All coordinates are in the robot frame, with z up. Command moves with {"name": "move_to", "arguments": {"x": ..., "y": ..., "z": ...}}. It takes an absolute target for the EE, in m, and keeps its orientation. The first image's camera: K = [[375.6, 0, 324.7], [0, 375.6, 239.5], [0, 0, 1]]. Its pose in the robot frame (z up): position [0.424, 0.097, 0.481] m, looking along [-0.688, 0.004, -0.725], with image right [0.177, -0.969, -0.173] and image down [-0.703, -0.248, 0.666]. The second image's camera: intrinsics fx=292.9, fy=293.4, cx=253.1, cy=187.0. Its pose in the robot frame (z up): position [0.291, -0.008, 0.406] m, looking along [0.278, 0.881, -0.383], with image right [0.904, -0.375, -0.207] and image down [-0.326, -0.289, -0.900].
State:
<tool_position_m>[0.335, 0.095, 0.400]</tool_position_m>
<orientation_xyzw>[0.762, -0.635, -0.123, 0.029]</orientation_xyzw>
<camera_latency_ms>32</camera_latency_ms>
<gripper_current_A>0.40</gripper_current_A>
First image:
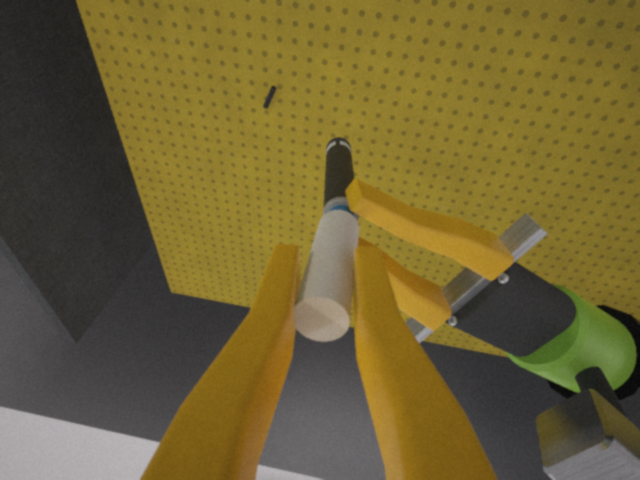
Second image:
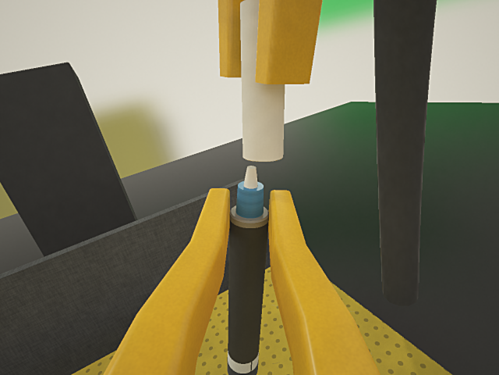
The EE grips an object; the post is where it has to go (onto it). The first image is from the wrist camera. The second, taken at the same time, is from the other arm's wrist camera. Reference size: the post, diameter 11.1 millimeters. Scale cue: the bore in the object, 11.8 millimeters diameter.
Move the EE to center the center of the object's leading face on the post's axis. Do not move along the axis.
{"name": "move_to", "arguments": {"x": 0.329, "y": 0.092, "z": 0.401}}

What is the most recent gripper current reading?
0.40 A
